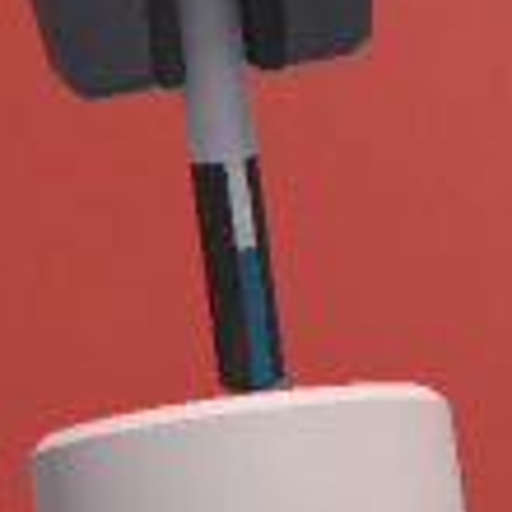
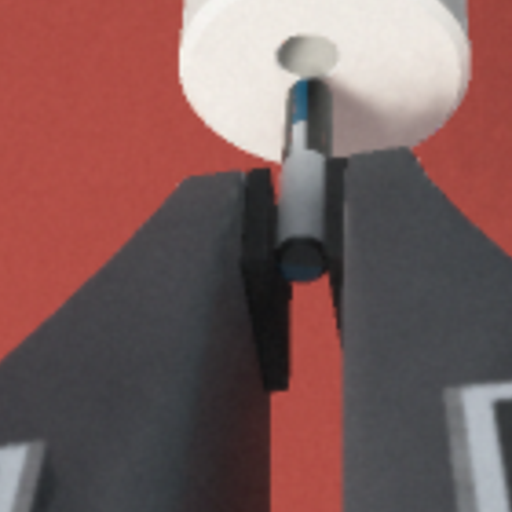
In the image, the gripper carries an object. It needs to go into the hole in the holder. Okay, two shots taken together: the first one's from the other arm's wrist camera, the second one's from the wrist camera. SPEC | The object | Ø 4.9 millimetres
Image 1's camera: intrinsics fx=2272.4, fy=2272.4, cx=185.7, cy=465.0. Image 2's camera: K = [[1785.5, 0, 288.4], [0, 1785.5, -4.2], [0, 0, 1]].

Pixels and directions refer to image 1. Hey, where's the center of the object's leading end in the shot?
[253, 386]
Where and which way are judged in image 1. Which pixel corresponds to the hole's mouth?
[258, 410]
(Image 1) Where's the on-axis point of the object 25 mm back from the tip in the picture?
[208, 43]
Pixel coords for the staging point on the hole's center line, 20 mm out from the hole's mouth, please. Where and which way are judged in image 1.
[222, 137]
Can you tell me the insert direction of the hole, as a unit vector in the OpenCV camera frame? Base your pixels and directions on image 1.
[0.13, 0.99, -0.08]
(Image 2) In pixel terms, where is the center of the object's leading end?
[309, 96]
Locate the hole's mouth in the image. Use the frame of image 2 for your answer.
[307, 58]
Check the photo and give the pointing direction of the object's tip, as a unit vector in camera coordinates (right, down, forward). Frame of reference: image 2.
[0.03, -0.38, 0.93]
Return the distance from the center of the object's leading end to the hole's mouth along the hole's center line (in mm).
2 mm
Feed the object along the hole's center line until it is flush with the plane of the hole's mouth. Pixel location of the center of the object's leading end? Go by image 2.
[309, 81]
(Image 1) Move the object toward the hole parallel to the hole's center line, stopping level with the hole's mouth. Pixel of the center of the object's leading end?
[257, 415]
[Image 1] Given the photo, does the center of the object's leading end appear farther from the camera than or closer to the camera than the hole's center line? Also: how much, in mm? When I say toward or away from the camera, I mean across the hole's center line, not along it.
farther, 3 mm
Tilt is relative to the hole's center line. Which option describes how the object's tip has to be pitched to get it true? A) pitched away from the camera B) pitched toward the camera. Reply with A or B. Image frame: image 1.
B
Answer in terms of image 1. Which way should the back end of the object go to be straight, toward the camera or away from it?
Away from the camera, by 20°.
